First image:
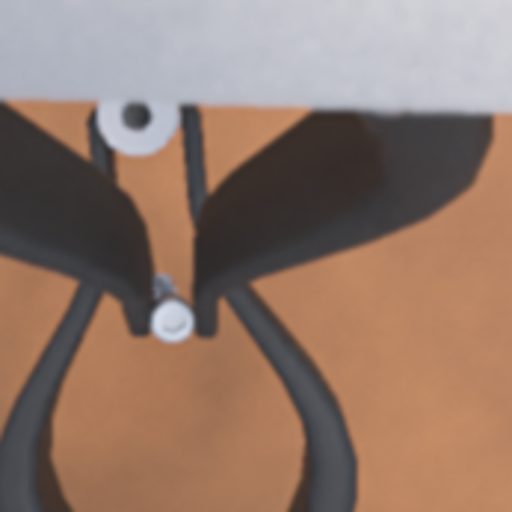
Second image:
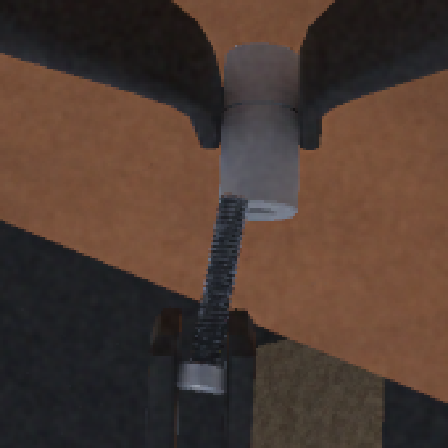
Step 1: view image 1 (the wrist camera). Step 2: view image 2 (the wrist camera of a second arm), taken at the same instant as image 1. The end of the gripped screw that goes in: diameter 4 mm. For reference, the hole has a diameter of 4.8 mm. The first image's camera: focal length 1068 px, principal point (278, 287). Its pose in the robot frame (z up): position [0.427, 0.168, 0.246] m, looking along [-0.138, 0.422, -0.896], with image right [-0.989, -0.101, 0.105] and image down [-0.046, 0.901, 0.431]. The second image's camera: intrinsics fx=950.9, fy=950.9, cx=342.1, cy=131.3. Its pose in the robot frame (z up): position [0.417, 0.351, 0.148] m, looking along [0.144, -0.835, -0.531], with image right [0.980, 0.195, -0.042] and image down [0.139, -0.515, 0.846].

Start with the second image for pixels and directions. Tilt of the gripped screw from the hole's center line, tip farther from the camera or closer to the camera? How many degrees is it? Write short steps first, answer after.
If it were straight, the gripped screw would be seen about 76° from end-on
It's seen about 76° from end-on
Its rear end leans 76 - 76 = 0°
Answer: 0 deg
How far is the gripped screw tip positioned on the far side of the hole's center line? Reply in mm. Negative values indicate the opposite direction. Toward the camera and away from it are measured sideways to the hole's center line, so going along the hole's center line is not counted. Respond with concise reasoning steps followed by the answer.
Tip at (234, 198), hole at (258, 212)
Gap along the axis ≈ 4.4 mm
Pushed straight in, it lands at (236, 165)
Its miss has a component of 46.4 px closer to the camera
Scale that way ≈ 1.75 px/mm
Offset = 46.4 / 1.75 = 26.5 mm
Answer: -26.5
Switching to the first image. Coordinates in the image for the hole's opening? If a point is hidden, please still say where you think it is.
(136, 116)
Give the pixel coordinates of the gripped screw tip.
(160, 285)
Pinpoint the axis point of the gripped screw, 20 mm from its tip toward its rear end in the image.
(170, 314)
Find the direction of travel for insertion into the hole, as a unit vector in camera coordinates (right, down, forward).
[-0.04, -0.21, 0.98]
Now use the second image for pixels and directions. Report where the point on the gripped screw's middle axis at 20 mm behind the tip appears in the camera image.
(206, 354)
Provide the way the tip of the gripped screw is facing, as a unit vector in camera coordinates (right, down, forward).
[0.14, -0.94, 0.33]
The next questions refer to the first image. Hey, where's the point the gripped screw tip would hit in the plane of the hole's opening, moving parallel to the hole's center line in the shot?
(162, 279)
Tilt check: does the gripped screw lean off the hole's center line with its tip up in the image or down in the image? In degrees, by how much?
0 deg
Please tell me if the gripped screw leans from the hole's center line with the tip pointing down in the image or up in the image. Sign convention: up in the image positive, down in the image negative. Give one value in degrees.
0
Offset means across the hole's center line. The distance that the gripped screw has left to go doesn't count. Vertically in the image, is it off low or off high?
Low
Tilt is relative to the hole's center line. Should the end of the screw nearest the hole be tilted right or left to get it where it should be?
right
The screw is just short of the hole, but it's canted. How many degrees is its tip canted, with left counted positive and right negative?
+8°
